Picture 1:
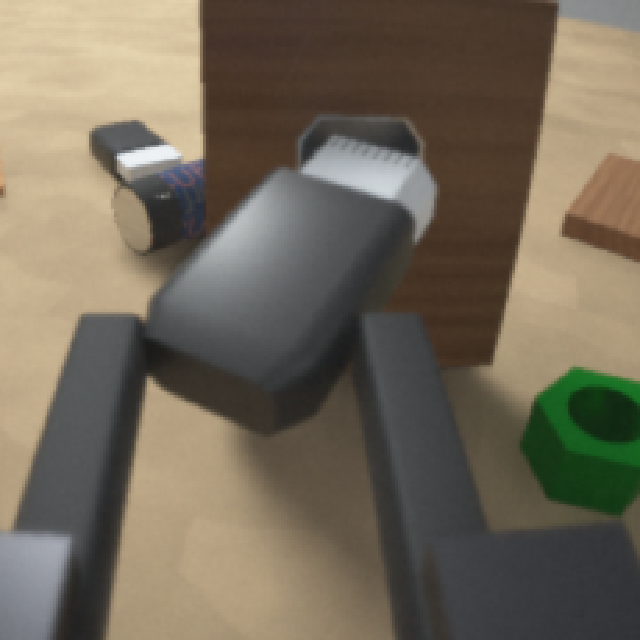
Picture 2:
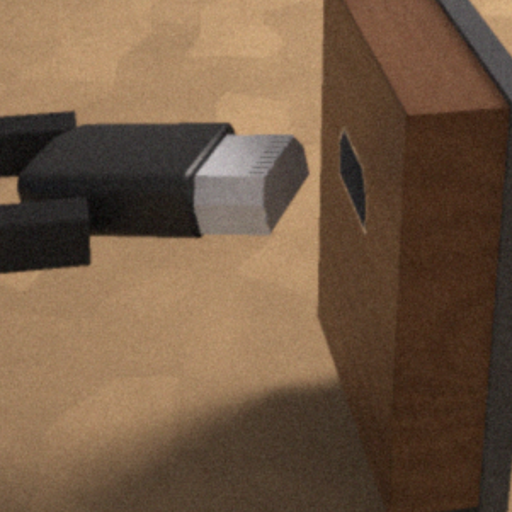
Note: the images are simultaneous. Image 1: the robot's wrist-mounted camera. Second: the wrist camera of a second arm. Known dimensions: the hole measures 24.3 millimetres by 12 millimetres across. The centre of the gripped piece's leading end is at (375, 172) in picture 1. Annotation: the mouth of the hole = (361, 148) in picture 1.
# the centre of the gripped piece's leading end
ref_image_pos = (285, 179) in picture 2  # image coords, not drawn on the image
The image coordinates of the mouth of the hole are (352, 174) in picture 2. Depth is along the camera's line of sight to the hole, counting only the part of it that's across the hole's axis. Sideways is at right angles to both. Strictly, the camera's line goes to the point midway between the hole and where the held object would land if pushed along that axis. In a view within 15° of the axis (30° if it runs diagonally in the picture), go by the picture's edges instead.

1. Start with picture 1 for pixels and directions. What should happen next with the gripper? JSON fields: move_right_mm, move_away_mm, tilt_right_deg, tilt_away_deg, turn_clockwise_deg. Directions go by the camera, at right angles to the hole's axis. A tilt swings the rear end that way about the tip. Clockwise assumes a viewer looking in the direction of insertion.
{"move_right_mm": -0.8, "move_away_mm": 0.3, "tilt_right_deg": 33, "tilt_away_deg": 2, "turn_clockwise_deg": 0}
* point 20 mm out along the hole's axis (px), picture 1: (376, 188)
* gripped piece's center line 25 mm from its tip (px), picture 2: (174, 178)
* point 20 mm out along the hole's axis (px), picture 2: (255, 183)
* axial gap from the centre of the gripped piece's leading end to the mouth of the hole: 14.0 mm
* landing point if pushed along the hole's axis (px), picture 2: (353, 173)
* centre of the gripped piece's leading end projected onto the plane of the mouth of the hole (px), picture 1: (364, 145)
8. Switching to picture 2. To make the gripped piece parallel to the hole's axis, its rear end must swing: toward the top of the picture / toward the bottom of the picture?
down
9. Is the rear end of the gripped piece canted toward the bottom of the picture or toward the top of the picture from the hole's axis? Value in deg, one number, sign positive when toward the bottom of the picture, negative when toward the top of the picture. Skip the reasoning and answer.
-5
